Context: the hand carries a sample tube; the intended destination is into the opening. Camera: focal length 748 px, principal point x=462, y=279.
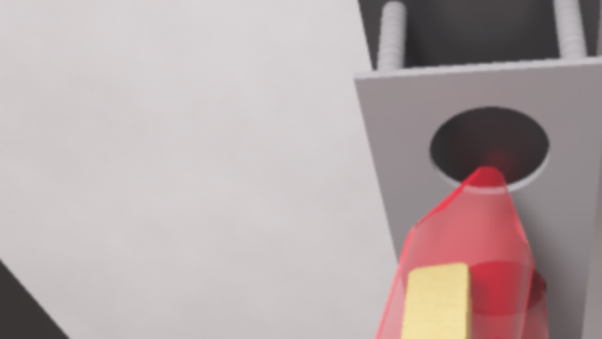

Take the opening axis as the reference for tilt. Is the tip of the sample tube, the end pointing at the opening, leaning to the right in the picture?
Yes

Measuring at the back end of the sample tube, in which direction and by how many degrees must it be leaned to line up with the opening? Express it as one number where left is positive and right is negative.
-11°

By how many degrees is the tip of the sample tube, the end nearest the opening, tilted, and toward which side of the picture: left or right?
11° to the right

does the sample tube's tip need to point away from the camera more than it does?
no
